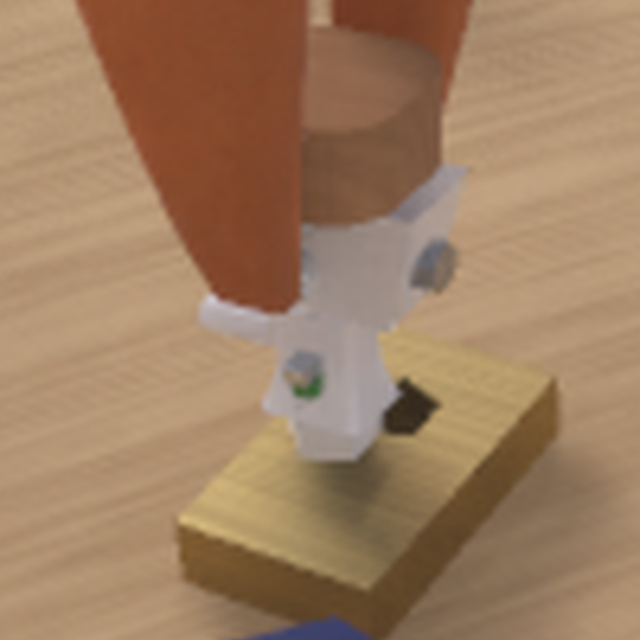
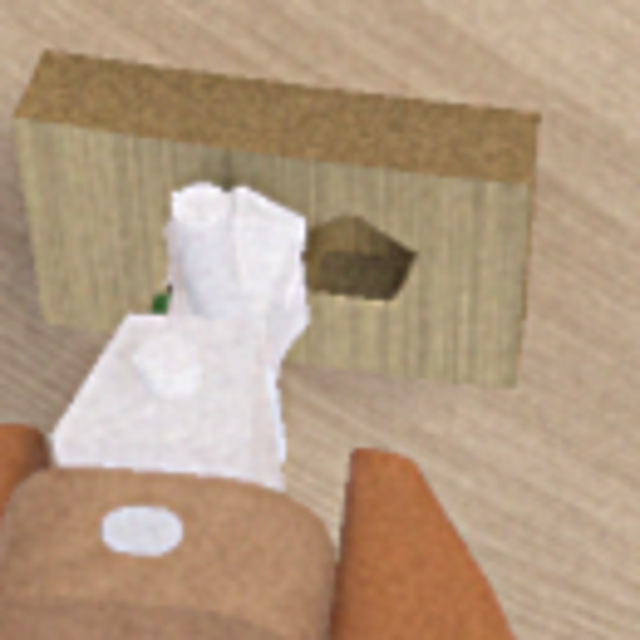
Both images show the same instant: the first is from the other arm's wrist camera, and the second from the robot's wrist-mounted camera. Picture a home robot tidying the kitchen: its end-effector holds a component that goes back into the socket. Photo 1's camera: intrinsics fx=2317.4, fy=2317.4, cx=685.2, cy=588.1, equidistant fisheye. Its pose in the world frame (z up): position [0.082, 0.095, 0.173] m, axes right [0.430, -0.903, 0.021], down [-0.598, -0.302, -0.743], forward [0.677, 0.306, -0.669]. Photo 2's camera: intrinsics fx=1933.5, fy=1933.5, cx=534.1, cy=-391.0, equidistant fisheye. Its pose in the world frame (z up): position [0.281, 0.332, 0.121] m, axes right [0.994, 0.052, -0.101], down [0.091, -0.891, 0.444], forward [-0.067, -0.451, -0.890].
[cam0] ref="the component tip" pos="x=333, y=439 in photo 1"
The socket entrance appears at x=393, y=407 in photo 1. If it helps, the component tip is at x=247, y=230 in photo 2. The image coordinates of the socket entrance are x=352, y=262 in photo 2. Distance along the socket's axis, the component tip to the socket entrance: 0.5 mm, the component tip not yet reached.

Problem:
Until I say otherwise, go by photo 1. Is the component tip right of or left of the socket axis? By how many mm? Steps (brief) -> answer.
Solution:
Leading end at x=333, y=439, socket at x=393, y=407
Gap along the axis ≈ 0.5 mm
Pushed straight in, it lands at x=333, y=442
Its miss has a component of 62.7 px left
Scale that way ≈ 8.68 px/mm
Offset = 62.7 / 8.68 = 7.2 mm
=> Left, 7.2 mm
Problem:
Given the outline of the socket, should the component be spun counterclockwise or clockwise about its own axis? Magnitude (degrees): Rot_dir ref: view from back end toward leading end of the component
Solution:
Clockwise, 3°
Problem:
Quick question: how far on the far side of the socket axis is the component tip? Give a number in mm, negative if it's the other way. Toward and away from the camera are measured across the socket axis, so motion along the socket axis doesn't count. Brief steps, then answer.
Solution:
Photo 1: leading end at x=333, y=439, socket at x=393, y=407
Photo 2: leading end at x=247, y=230, socket at x=352, y=262
Let g be the gap along the axis, d the offset away from photo 1's camera, and s the offset to the right in photo 1
s ≈ -7.2 mm
In photo 1 it looks -3.1 mm out along the axis: 0.79 g + 0.61 d + 0.01 s = -3.1
In photo 2 it looks -0.5 mm out along the axis: 0.73 g - 0.47 d + 0.49 s = -0.5
Solving: g = 0.5 mm, d = -5.6 mm
=> -5.6
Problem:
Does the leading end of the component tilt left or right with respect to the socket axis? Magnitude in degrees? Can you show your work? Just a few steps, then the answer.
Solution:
Leading end at x=333, y=439
30 mm back along its center line: x=322, y=208
If it were straight, that would be at x=312, y=217
The difference has a component of 10.0 px right
At about 9.38 px/mm, that's 10.0 / 9.38 = 1.1 mm
Its back end leans asin(1.1 / 30) = 2° that way, so its leading end points left
=> Left, 2°
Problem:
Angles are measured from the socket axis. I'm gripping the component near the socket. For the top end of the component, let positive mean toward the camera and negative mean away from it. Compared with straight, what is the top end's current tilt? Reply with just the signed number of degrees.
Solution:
-3
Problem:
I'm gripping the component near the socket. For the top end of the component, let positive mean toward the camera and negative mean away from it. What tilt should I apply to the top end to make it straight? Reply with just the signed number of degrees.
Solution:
3
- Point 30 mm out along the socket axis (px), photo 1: x=378, y=188
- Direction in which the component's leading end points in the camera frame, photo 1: [-0.05, 0.78, 0.62]
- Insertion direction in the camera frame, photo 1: [-0.02, 0.74, 0.67]
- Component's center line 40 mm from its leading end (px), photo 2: x=166, y=627
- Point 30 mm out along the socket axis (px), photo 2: x=282, y=547
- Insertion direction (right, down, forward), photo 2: [0.10, -0.44, 0.89]
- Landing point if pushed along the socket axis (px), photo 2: x=248, y=225
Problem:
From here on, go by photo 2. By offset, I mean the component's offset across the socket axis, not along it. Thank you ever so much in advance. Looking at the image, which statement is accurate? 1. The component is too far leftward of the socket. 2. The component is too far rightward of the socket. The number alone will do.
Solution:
1
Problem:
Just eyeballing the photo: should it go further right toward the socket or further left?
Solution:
It should go further right.
